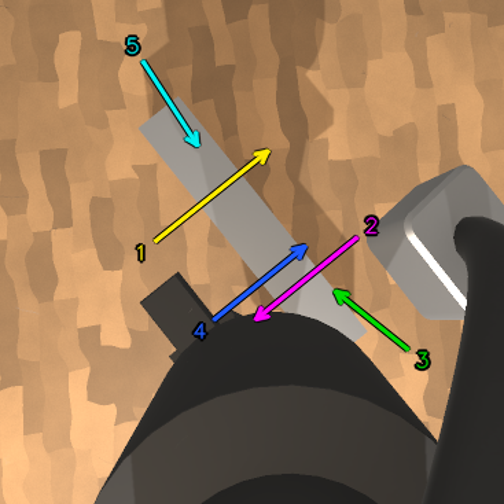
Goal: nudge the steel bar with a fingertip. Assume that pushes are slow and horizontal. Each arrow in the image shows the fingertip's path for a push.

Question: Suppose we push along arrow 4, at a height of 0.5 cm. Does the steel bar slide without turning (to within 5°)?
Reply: No
